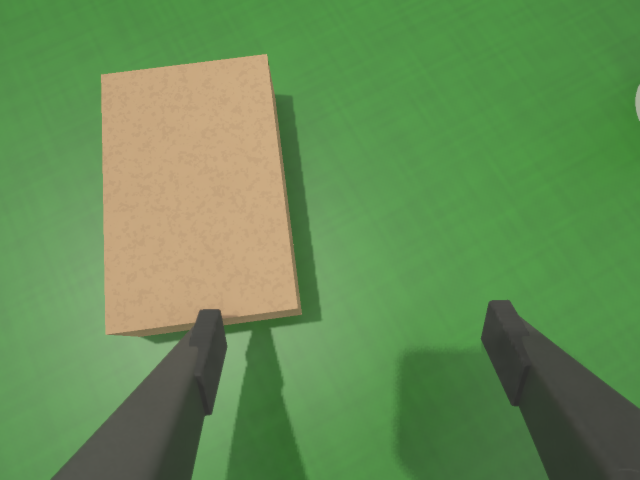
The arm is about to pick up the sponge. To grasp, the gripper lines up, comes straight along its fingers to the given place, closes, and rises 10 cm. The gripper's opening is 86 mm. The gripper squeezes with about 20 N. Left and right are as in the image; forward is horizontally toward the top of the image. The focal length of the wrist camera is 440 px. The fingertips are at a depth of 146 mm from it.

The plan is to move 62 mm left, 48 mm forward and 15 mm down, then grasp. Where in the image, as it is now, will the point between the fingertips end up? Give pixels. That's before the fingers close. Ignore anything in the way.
(190, 202)

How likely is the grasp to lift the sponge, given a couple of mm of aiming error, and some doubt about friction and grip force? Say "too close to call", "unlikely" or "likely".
likely
